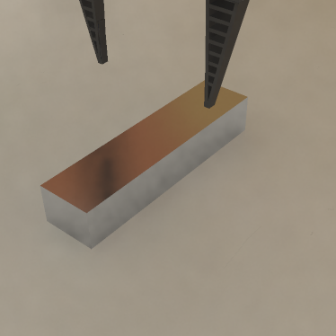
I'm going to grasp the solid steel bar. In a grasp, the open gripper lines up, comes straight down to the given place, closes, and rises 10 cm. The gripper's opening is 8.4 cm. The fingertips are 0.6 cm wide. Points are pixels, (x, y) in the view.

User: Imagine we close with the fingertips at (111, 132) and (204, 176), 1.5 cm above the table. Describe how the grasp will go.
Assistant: It's held firmly, and lifts cleanly.
